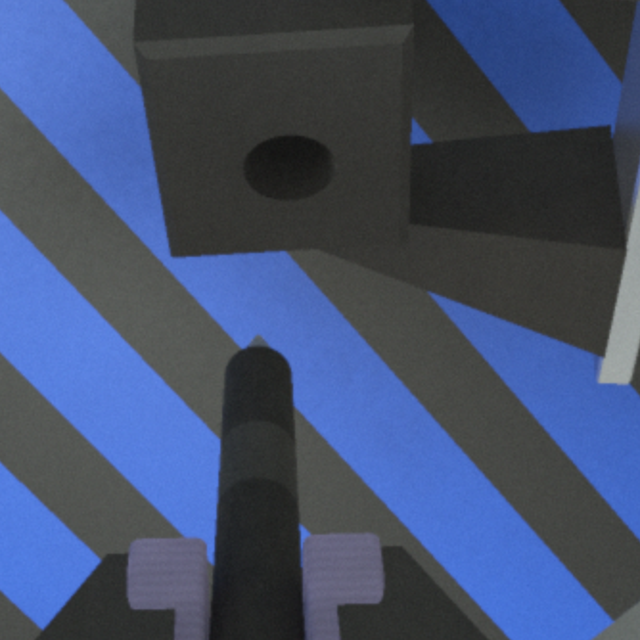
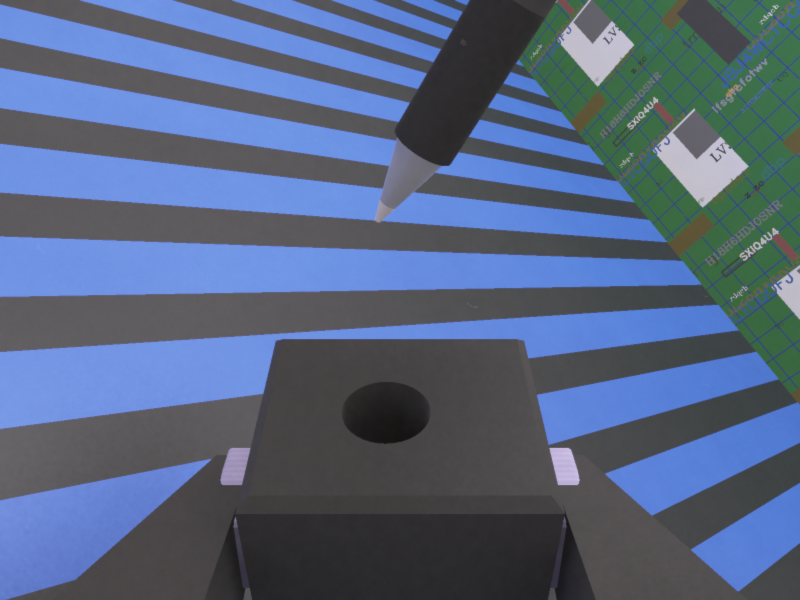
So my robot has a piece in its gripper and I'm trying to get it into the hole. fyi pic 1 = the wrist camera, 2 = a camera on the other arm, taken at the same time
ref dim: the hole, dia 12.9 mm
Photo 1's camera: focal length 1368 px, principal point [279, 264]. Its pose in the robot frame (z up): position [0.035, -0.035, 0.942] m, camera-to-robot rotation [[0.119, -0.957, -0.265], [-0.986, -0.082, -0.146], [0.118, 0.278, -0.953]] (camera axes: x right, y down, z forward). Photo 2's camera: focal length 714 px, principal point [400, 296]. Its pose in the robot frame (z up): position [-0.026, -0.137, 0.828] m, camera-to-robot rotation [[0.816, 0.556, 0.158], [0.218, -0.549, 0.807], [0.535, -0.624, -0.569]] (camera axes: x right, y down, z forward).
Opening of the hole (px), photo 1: [289, 168]
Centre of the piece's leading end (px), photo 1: [258, 337]
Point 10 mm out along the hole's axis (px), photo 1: [292, 221]
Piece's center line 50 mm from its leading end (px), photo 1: [257, 552]
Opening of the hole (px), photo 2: [386, 411]
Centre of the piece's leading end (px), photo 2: [377, 220]
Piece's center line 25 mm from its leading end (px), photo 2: [483, 47]
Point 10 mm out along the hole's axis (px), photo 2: [385, 357]
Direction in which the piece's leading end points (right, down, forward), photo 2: [-0.49, 0.72, 0.50]
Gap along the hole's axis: 2.85 cm
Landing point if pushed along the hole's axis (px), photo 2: [380, 388]
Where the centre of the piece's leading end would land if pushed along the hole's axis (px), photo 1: [253, 175]
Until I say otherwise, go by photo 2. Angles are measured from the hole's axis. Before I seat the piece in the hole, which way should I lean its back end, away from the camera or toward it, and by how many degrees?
Away from the camera, by 1.7 degrees.
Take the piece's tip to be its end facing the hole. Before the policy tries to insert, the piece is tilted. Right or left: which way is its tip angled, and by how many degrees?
Left, 29.2 degrees
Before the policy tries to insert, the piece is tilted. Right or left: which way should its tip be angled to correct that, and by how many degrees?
Right, 29.2 degrees
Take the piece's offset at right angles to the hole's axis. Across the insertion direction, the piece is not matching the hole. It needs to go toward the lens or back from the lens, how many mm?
Toward the lens, 5.1 mm.
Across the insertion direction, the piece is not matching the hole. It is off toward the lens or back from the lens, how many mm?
Back from the lens, 5.1 mm.
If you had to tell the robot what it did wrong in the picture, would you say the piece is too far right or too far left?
I'd say it's too far left.
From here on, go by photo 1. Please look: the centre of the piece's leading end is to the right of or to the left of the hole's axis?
Left
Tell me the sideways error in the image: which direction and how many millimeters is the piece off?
Left, 5.0 mm
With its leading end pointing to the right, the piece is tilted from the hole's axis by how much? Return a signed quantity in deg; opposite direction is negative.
0.2
